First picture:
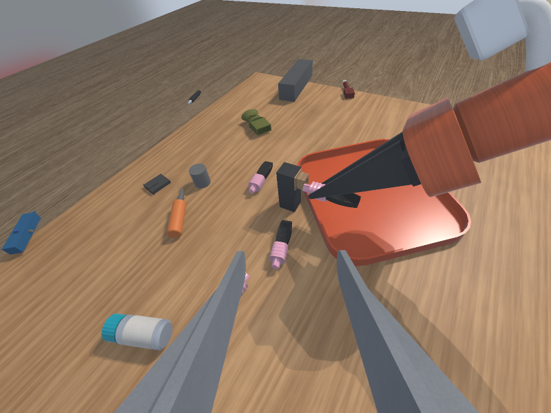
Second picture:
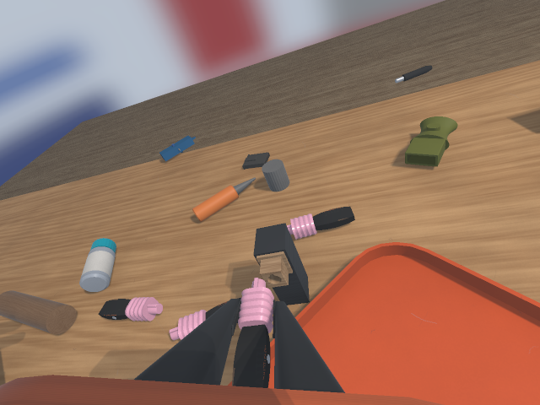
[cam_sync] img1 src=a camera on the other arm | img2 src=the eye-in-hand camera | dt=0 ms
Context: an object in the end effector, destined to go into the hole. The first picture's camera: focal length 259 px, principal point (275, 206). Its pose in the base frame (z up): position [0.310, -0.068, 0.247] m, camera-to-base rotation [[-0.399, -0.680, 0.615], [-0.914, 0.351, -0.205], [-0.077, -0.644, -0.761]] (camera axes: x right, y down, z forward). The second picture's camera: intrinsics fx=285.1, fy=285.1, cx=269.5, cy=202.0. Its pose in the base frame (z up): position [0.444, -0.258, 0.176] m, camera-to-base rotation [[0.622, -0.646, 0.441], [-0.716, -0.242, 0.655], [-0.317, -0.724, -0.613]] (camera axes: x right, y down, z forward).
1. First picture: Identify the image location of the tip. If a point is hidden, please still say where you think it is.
(304, 187)
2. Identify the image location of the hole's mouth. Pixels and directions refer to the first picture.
(306, 182)
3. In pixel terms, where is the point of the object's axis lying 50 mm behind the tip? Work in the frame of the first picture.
(350, 199)
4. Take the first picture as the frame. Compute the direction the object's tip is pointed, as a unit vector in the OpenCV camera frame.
[-0.88, -0.27, 0.38]
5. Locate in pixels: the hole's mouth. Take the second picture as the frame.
(274, 279)
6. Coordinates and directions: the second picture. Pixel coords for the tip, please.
(259, 282)
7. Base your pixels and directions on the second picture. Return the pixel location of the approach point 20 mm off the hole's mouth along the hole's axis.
(272, 314)
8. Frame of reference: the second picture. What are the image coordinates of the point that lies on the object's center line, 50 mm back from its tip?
(250, 382)
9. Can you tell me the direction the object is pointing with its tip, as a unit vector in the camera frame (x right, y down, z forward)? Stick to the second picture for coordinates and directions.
[0.04, -0.62, 0.78]
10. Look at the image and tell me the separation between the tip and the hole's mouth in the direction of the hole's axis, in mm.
1 mm
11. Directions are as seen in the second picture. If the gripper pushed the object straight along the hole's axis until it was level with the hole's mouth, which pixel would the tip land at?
(259, 281)
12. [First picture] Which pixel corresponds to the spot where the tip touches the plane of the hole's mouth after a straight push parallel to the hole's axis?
(303, 187)
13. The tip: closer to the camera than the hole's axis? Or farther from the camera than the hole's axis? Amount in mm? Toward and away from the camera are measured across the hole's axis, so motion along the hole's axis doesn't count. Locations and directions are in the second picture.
Farther, 3 mm
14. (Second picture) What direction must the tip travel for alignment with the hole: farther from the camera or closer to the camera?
Closer
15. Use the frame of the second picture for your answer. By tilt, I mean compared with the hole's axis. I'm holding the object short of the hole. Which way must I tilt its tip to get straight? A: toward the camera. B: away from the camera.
A
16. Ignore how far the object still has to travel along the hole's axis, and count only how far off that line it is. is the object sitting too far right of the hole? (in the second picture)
no
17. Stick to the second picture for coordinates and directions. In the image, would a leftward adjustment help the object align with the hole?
No
